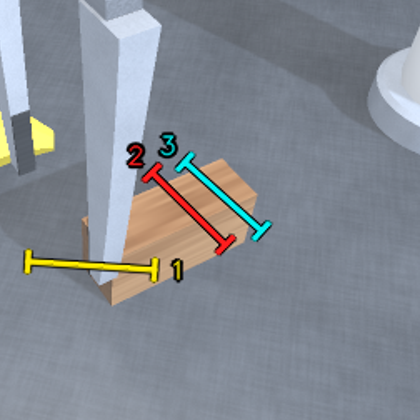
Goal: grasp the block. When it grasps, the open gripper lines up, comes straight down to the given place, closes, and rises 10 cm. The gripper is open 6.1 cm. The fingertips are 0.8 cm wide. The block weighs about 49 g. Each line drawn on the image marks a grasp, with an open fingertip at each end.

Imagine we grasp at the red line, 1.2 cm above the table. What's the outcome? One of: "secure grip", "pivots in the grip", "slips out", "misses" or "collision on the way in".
secure grip
